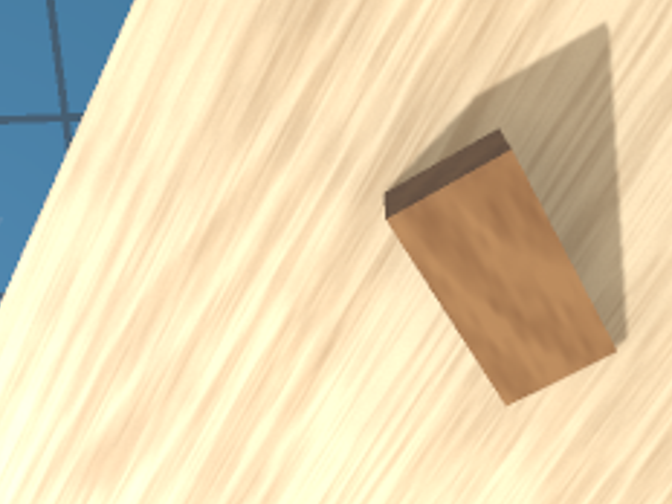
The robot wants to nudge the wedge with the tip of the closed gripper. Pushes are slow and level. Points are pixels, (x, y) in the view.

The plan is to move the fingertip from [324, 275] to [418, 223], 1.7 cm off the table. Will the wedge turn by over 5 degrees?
Yes
